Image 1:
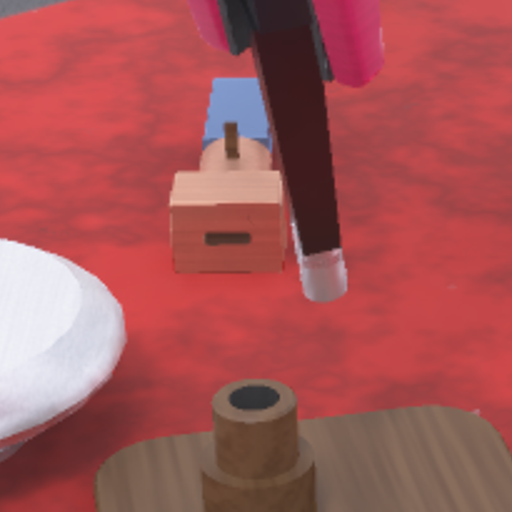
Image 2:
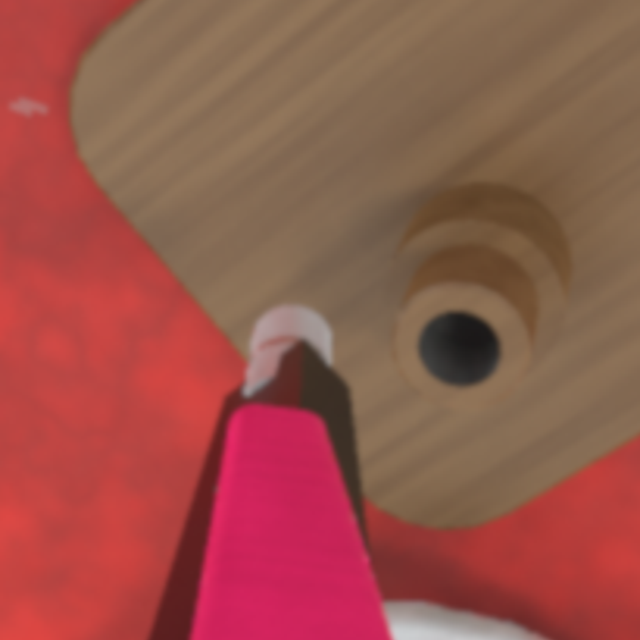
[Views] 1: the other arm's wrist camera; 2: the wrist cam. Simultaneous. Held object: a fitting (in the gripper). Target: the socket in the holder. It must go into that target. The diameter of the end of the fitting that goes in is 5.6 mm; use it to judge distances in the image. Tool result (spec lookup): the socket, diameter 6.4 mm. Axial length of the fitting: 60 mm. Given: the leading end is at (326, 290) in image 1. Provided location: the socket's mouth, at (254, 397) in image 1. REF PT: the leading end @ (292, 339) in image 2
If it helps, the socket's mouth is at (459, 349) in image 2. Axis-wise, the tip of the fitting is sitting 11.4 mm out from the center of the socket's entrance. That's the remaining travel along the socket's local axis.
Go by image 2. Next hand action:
Tilt the fitting's back end 10° to the left, pivoting on its leading end. Move the fitting 11.5 mm to the right and 1.0 mm further from the camera. Then slide it straight in.
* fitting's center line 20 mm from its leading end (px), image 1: (301, 149)
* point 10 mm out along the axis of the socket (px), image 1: (250, 326)
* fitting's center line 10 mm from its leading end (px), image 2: (285, 408)
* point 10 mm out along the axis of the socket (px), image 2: (442, 406)
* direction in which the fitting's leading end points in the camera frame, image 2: [0.13, -0.38, 0.92]
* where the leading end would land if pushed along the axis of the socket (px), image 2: (323, 280)
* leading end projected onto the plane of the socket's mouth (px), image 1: (328, 369)
